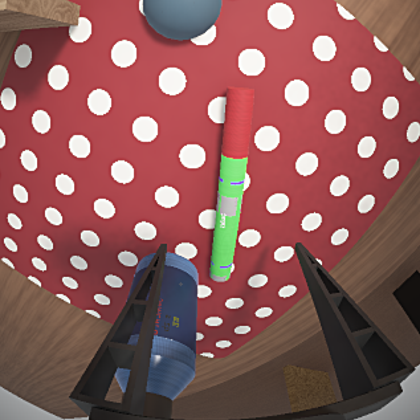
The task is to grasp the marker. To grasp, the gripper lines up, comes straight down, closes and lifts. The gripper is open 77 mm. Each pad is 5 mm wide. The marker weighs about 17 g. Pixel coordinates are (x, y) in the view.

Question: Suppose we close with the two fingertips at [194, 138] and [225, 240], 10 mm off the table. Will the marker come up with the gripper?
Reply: No.
